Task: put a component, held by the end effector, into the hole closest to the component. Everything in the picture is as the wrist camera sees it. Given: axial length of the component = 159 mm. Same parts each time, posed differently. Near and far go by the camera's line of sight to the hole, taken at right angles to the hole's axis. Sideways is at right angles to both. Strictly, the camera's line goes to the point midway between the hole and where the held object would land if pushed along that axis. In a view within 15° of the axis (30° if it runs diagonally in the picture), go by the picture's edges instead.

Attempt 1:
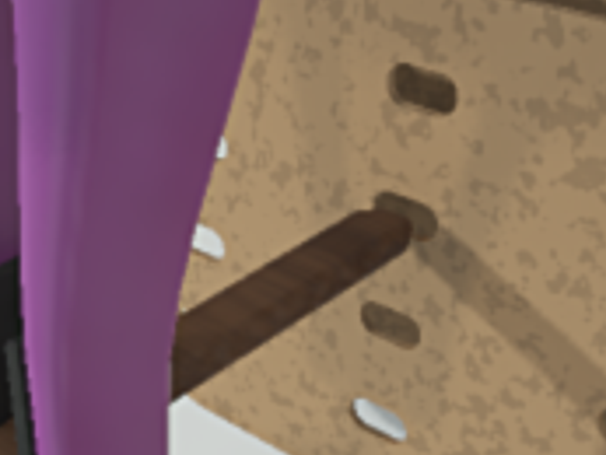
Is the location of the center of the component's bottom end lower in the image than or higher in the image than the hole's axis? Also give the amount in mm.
0.0 mm
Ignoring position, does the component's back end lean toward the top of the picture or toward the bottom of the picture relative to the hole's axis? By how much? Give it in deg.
0°
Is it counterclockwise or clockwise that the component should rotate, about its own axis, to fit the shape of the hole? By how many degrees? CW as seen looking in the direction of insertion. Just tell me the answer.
0°
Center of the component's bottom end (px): (394, 222)
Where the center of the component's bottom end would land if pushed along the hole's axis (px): (404, 216)
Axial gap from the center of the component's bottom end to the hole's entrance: 2.5 mm

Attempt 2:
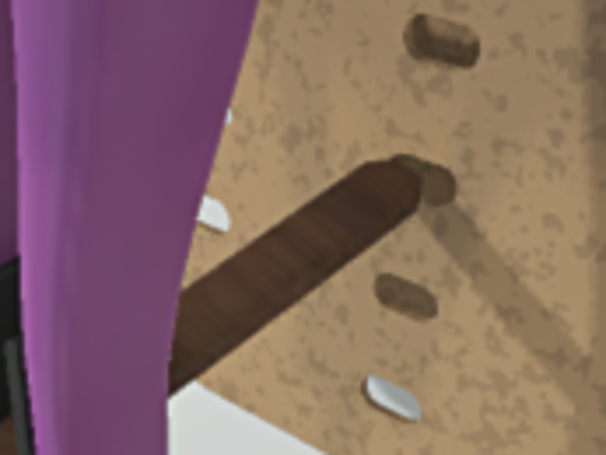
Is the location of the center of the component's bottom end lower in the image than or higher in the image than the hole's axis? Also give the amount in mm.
Higher, 1.7 mm
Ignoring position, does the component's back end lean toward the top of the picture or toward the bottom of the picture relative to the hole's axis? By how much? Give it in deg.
Down, 4°
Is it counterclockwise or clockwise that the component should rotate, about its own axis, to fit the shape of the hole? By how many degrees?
Counterclockwise, 18°
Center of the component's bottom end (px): (405, 175)
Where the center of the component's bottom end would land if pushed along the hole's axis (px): (407, 174)
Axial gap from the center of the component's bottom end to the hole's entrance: 0.4 mm

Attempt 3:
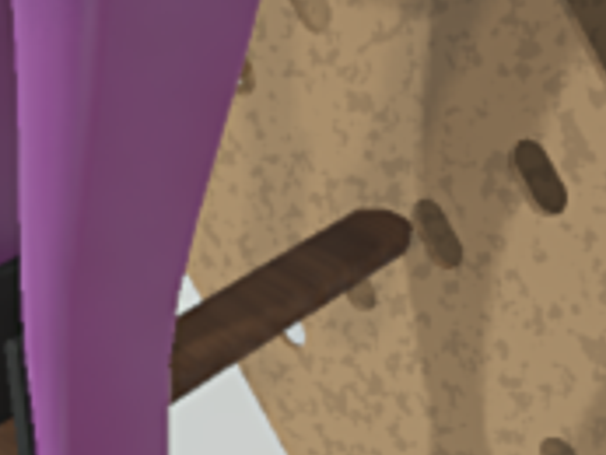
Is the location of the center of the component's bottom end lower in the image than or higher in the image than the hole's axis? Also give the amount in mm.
Higher, 4.5 mm
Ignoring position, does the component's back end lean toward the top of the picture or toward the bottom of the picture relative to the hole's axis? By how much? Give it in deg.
Down, 3°
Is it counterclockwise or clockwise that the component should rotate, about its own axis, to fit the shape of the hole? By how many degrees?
Clockwise, 41°
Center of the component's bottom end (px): (394, 222)
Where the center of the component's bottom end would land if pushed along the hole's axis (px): (422, 207)
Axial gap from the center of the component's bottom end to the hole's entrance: 7.0 mm

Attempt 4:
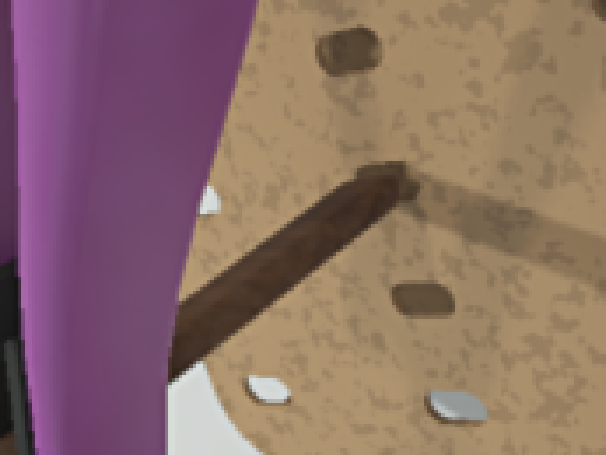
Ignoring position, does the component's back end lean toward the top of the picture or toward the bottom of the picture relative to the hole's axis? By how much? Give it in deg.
0°
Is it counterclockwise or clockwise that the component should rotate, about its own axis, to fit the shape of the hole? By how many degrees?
0°
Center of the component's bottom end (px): (382, 184)
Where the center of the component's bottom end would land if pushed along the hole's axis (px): (385, 182)
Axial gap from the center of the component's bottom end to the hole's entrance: 0.6 mm

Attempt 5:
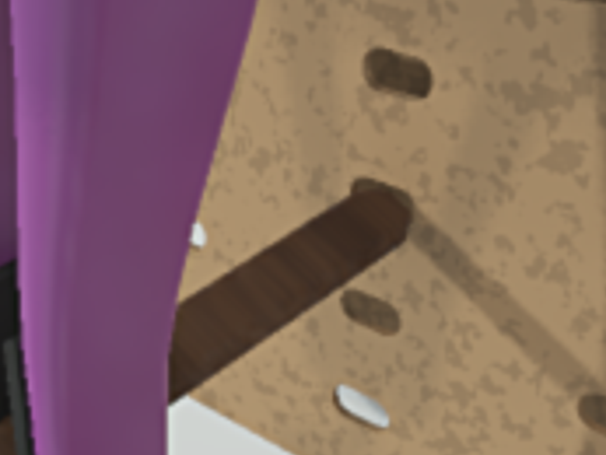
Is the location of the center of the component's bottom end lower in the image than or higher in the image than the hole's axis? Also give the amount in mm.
Lower, 1.6 mm
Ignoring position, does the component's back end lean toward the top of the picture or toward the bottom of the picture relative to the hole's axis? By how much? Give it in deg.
Down, 1°
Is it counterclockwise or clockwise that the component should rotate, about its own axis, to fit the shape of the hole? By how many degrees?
Counterclockwise, 25°
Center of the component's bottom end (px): (394, 207)
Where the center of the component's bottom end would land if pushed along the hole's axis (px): (395, 206)
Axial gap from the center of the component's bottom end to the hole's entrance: 0.2 mm

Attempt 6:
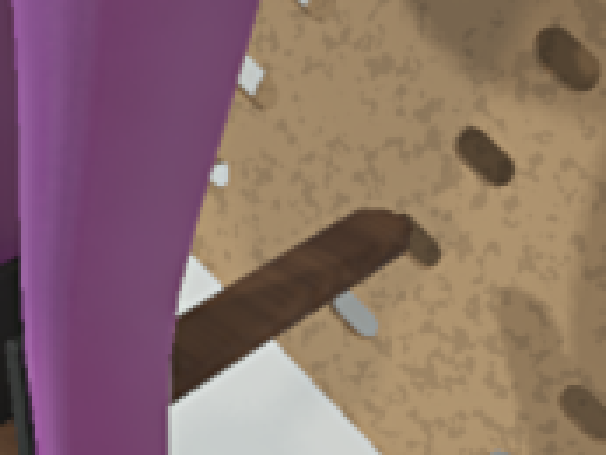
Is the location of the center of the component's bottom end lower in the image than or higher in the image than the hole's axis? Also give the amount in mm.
Lower, 2.6 mm
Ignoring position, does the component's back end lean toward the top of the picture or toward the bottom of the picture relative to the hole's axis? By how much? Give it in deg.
Down, 3°
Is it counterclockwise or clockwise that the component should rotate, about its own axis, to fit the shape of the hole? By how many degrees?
Clockwise, 23°
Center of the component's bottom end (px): (394, 222)
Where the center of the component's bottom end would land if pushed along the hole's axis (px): (472, 181)
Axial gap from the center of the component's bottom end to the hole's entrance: 25.2 mm

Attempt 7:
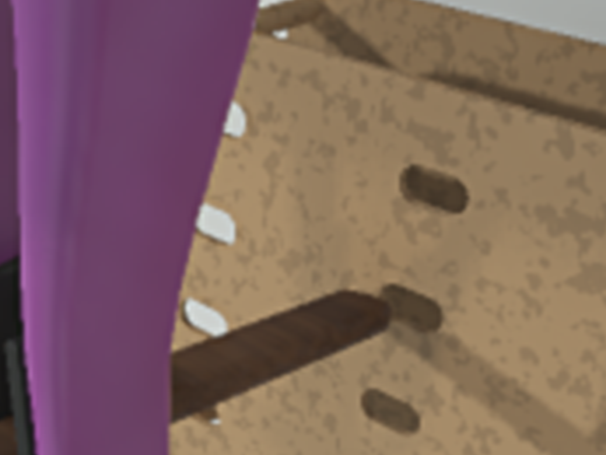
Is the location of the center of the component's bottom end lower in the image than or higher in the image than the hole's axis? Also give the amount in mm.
Higher, 3.2 mm
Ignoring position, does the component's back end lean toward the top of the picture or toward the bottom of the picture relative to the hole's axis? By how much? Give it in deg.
Up, 5°
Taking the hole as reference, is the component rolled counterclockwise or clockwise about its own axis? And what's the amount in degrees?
0°
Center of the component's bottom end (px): (374, 306)
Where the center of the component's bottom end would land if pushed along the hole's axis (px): (379, 303)
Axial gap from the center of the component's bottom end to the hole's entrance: 1.3 mm

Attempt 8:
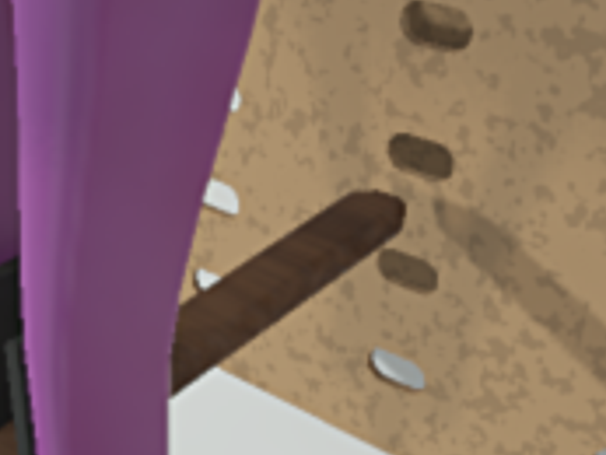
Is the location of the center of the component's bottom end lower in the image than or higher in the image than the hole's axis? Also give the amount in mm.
Lower, 3.3 mm
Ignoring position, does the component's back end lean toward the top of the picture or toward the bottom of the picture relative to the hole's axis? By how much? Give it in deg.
Down, 2°
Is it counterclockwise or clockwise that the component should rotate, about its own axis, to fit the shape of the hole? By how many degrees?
Counterclockwise, 1°
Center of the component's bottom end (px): (388, 203)
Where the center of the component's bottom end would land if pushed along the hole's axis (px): (419, 183)
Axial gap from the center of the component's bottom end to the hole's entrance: 8.0 mm
